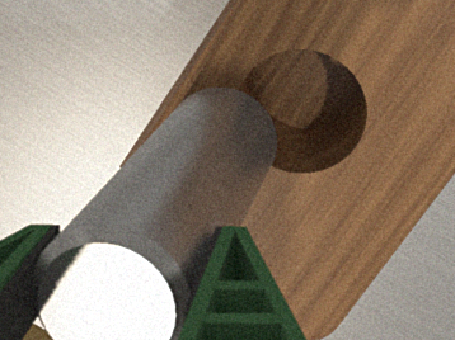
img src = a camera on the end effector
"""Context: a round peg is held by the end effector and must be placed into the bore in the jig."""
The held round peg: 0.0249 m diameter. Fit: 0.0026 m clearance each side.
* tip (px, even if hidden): [225, 135]
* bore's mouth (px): [301, 112]
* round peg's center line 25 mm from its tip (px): [191, 184]
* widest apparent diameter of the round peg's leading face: 91 px
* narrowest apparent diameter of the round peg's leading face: 83 px
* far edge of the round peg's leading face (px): [212, 174]
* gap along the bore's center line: 1 mm
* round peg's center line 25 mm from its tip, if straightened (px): [203, 183]
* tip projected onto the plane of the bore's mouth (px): [226, 133]

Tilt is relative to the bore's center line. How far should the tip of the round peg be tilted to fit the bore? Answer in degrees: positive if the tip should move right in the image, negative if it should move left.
-5°

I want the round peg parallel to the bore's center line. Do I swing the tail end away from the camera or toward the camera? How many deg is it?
2 degrees toward

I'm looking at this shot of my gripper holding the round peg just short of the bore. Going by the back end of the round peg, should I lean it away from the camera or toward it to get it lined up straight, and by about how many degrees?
Toward the camera, 2°

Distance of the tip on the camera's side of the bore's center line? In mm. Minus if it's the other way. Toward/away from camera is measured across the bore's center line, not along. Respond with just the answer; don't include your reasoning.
-11

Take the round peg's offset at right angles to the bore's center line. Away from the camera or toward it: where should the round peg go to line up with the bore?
Toward it
